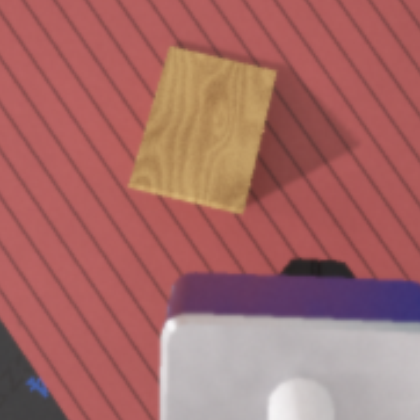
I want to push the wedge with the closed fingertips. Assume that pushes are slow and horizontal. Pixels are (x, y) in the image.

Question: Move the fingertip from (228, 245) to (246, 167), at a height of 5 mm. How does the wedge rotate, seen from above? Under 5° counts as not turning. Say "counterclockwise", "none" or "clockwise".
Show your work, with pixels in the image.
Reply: In the image, it goes mostly up.
The center of mass is at (201, 146).
The push's line passes right of the center of mass.
Pushing up, right of the center of mass, turns it counterclockwise.
Answer: counterclockwise
